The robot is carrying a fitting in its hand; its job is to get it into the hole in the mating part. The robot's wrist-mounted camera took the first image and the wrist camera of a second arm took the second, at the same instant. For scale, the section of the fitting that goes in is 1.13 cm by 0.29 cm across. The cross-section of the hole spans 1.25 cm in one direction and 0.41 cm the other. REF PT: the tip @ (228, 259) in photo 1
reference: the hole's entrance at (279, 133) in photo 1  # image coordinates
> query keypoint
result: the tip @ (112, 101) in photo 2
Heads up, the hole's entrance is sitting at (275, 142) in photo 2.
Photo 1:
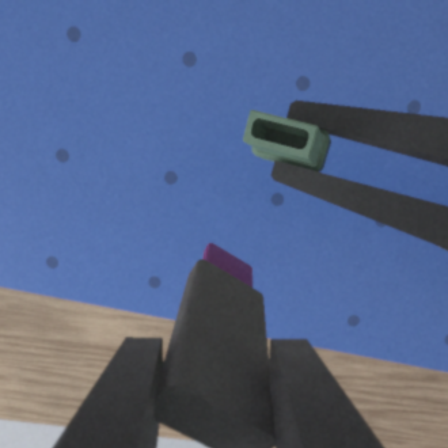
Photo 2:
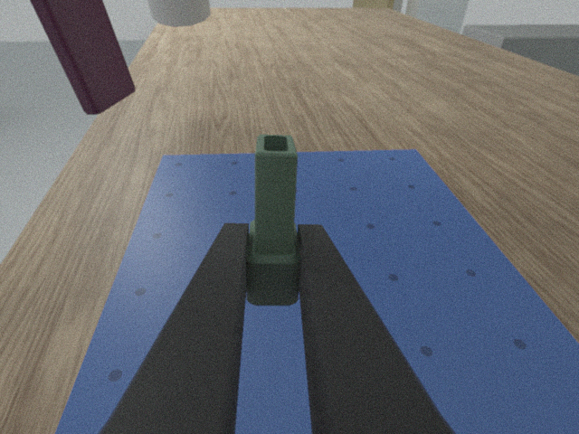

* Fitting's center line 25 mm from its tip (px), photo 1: (224, 304)
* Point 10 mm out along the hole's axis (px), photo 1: (272, 127)
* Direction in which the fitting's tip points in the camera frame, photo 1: [0.03, -0.43, 0.90]
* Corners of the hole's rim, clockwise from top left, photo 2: (264, 135), (286, 136), (289, 151), (263, 151)
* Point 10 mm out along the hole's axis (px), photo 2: (277, 81)
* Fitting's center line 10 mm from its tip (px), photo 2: (85, 37)
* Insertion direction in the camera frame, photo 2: [-0.04, 0.91, 0.41]
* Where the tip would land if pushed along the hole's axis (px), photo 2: (117, 134)
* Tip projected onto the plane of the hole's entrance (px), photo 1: (234, 257)
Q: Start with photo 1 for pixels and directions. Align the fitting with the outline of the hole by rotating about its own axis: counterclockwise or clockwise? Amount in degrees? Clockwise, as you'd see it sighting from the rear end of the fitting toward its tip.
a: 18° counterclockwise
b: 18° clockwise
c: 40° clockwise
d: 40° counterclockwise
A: a
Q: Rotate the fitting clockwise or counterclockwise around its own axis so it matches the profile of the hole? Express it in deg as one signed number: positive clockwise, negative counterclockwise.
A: -18
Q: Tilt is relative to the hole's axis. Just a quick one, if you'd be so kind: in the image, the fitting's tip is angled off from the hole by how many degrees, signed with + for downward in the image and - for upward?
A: -12°
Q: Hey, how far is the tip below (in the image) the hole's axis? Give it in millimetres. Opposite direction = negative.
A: 26
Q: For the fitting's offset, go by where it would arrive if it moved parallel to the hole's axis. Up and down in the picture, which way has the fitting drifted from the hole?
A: Down
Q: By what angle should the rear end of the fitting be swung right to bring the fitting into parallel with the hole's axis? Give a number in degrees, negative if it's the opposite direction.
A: -11
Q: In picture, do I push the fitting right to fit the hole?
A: Yes
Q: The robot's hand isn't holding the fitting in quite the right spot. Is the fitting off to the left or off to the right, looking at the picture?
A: It's off to the left.
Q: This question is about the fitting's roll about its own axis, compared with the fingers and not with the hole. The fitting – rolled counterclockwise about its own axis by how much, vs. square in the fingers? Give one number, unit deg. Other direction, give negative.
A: -30
